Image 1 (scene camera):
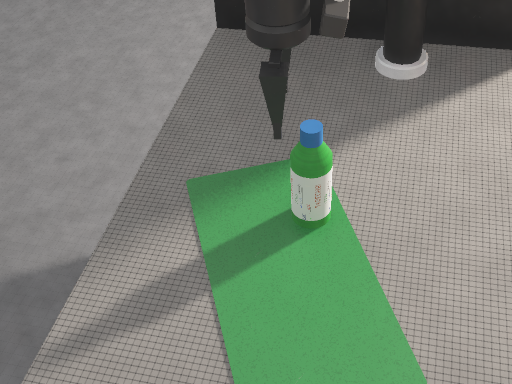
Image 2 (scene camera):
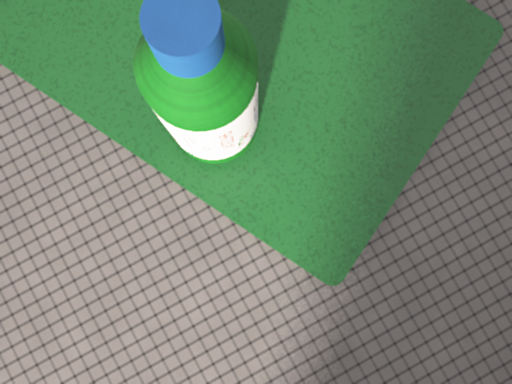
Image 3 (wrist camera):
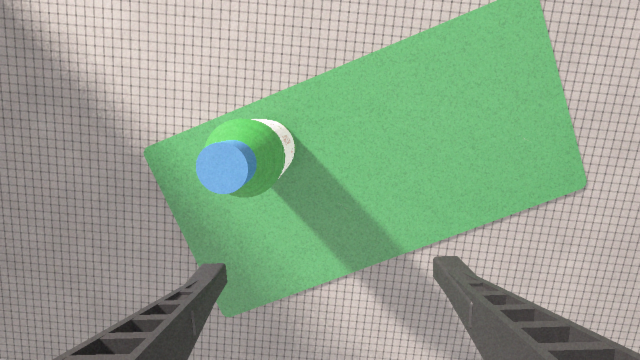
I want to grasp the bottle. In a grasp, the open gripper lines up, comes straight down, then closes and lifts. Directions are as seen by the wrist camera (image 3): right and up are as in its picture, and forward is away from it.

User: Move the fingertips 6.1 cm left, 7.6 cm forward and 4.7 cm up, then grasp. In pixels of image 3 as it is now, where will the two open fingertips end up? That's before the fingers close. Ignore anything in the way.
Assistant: [161, 159] and [285, 154]

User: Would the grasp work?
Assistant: Yes
